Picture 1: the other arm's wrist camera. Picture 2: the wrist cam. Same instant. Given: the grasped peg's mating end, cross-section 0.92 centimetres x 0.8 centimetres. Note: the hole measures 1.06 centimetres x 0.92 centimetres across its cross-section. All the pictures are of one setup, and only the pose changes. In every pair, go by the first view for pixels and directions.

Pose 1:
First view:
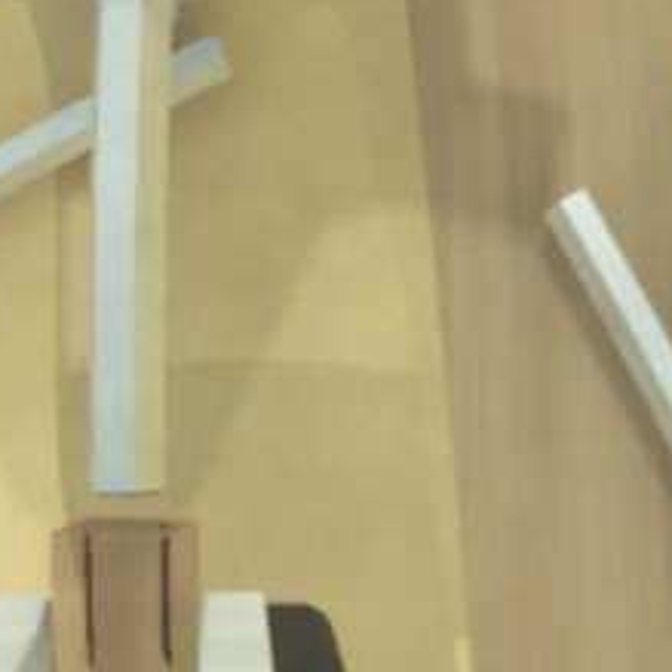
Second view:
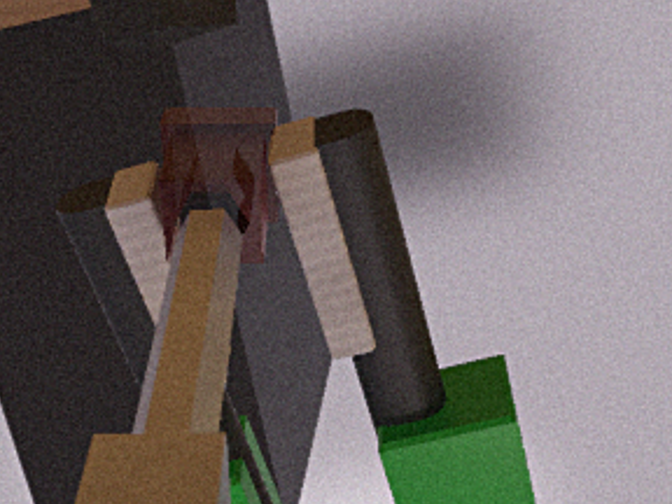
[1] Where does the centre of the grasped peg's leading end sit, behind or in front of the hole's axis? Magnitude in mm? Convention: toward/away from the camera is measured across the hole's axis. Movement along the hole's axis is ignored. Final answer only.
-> 0.0 mm
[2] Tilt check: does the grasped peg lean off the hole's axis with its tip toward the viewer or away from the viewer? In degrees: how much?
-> 0 degrees
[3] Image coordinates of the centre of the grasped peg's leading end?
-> (126, 491)
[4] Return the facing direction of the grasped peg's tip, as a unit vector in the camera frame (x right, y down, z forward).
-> [-0.02, 0.98, 0.18]

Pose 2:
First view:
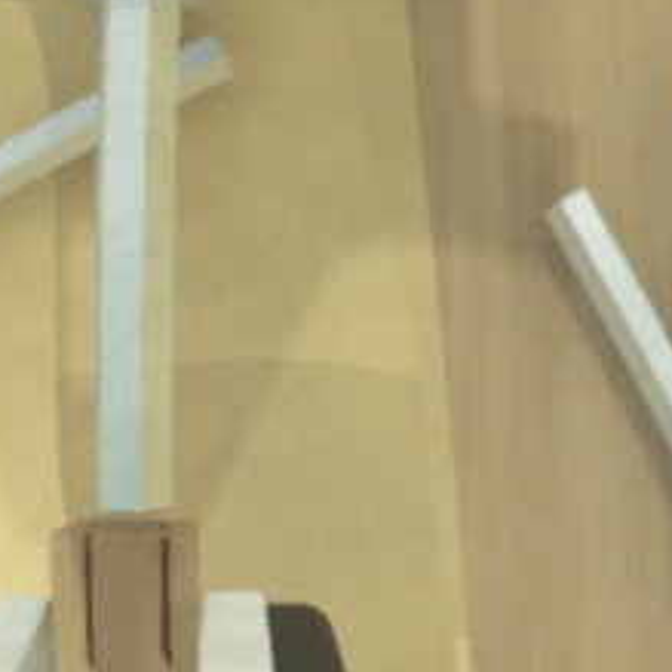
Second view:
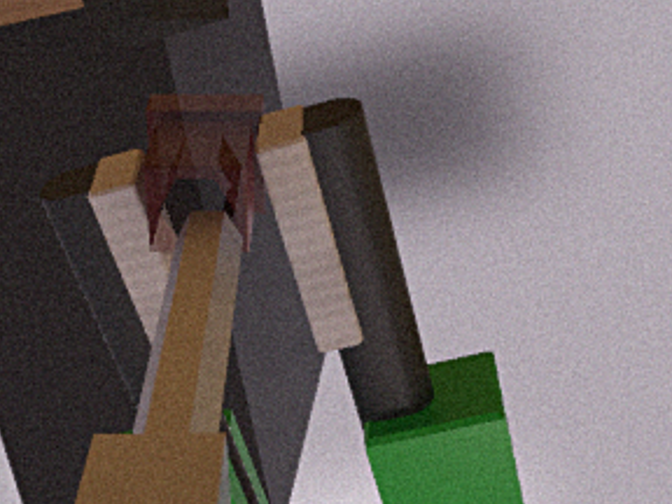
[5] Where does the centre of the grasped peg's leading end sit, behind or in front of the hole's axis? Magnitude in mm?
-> In front, 3.3 mm
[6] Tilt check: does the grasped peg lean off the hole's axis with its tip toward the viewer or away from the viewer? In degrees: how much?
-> 0 degrees
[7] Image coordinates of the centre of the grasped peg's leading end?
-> (133, 509)
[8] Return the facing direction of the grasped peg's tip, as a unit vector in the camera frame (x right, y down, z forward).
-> [-0.02, 0.98, 0.18]

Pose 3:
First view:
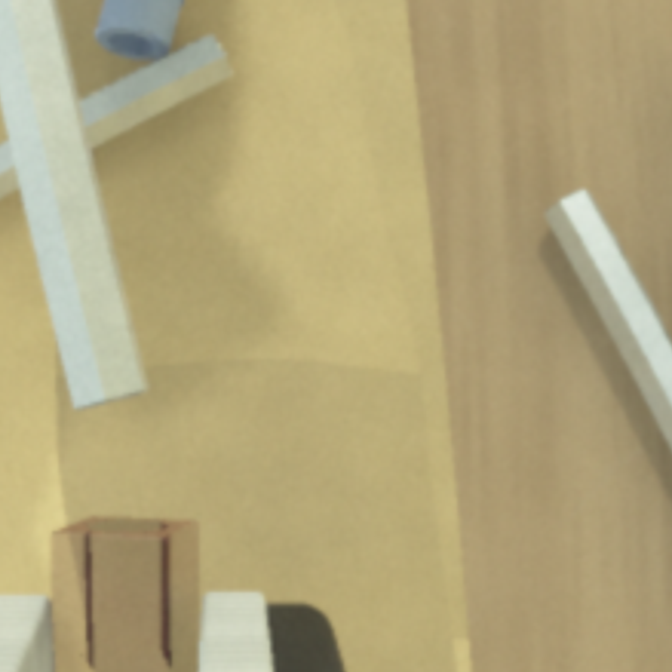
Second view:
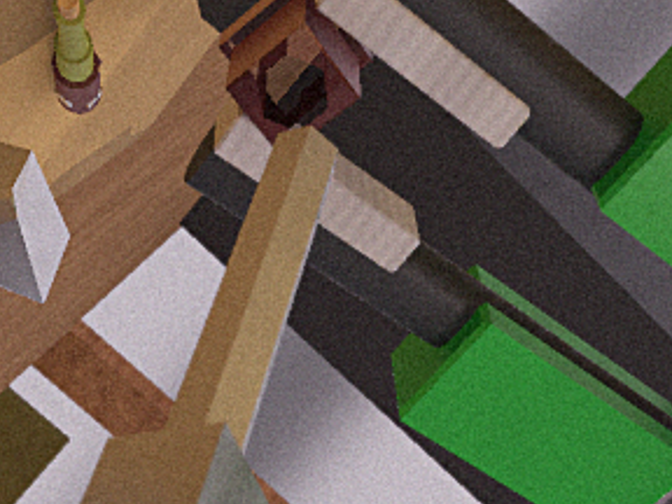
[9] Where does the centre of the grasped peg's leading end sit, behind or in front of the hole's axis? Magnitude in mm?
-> In front, 3.3 mm
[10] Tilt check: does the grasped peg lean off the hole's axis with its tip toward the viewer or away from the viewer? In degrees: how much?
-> Toward, 3 degrees
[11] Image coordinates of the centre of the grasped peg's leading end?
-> (113, 401)
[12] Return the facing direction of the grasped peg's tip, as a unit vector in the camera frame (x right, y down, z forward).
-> [0.24, 0.96, 0.17]

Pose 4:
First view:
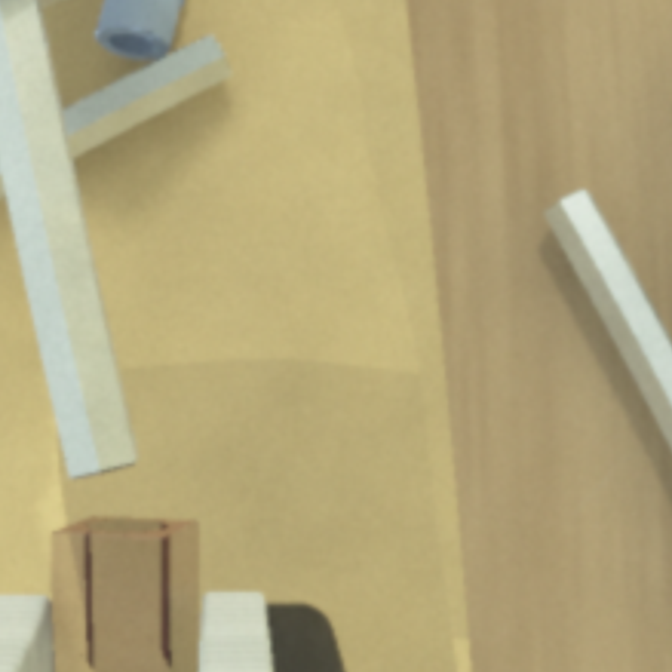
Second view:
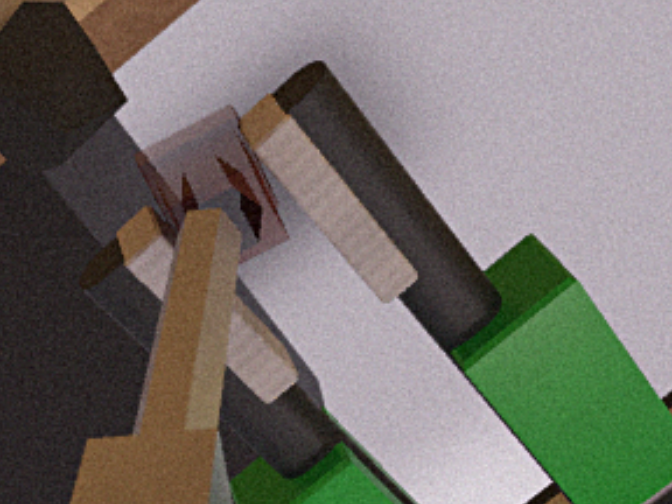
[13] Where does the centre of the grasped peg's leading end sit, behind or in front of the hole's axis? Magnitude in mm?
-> Behind, 3.1 mm
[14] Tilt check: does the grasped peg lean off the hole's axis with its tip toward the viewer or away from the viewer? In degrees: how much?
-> Toward, 6 degrees
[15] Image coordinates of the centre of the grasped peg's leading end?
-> (106, 472)
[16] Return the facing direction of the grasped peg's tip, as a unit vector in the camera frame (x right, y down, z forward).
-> [0.22, 0.97, 0.13]

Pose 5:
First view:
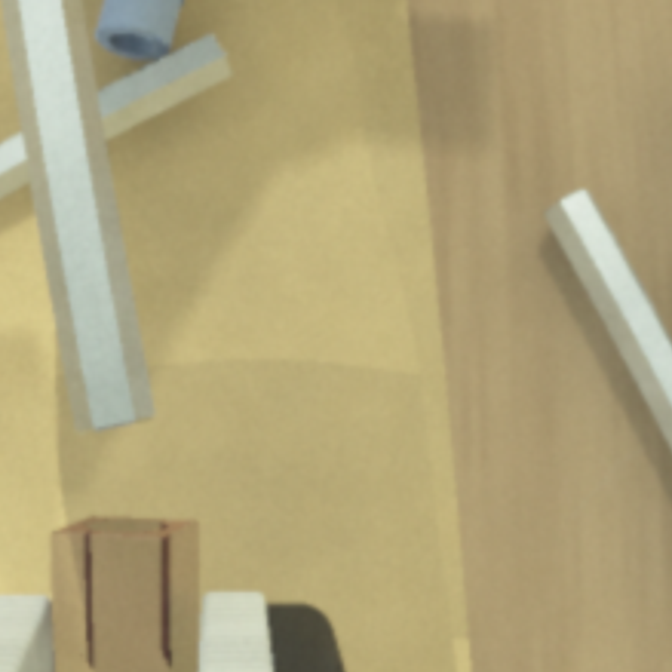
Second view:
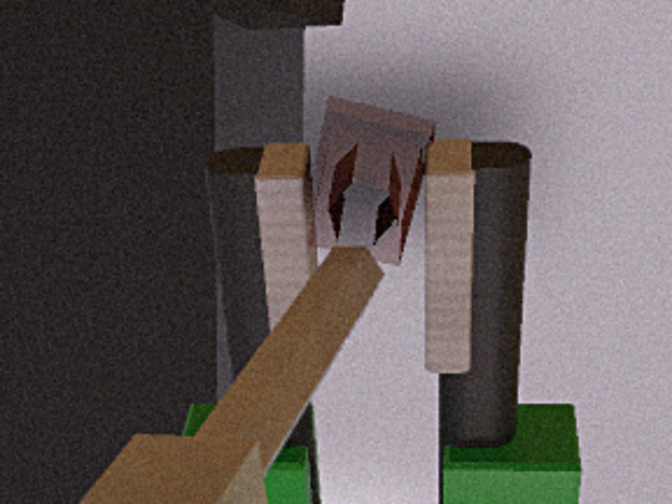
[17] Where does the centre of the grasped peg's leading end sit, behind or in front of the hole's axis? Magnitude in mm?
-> In front, 3.1 mm
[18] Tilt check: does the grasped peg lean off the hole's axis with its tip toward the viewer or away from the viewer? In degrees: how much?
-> Toward, 4 degrees
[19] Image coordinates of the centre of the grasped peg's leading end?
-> (116, 427)
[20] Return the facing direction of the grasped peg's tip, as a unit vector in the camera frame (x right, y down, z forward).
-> [0.18, 0.97, 0.14]

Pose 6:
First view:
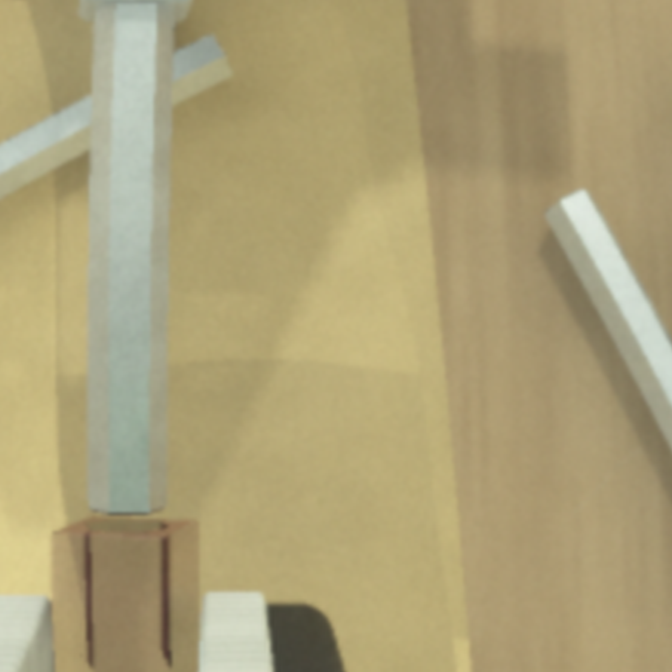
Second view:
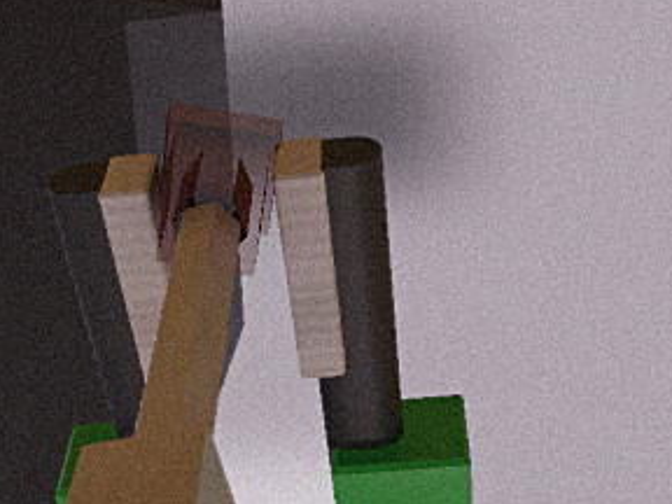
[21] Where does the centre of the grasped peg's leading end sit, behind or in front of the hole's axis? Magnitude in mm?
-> Behind, 0.5 mm
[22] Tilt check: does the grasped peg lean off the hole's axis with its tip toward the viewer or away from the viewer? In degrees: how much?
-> 0 degrees
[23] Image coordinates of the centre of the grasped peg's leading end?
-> (127, 510)
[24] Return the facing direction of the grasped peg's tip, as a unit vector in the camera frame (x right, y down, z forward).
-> [-0.02, 0.98, 0.18]
